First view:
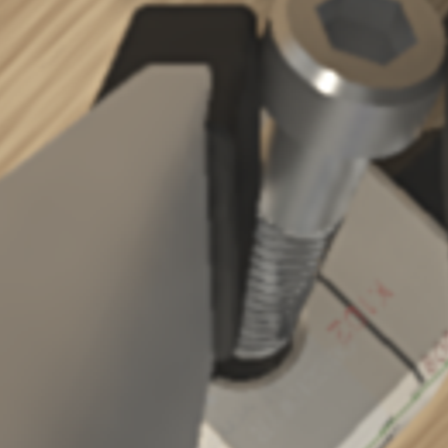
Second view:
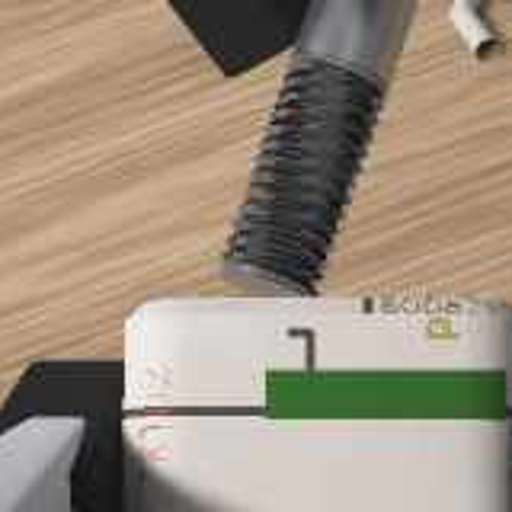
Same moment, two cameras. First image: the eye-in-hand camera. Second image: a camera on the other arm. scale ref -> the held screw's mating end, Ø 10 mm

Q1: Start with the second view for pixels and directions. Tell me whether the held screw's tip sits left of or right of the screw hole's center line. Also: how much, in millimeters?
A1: 0 mm
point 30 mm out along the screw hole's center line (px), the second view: [267, 4]

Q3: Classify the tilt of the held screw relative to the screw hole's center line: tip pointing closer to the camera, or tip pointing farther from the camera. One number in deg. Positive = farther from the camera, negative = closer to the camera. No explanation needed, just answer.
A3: -3.0

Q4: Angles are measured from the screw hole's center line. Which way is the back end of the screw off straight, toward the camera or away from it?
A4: Away from the camera, by 3.0°.
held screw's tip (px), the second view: [266, 289]
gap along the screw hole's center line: 3 mm
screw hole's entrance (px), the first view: [241, 323]

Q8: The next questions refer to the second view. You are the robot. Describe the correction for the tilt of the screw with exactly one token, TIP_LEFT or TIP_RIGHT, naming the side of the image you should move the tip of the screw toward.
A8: TIP_RIGHT

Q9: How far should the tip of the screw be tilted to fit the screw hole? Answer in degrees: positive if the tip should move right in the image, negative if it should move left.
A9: +18.2°
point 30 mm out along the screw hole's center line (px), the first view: [259, 219]
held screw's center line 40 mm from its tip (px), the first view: [354, 54]
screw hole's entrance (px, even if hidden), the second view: [264, 323]
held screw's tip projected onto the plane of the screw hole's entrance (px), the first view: [244, 325]
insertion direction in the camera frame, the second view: [0.00, 0.99, -0.11]
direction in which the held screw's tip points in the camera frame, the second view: [-0.31, 0.94, -0.17]
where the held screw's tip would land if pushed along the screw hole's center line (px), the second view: [265, 322]
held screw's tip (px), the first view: [246, 316]

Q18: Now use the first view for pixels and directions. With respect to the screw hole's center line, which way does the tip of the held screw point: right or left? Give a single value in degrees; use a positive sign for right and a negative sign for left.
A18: -7.1
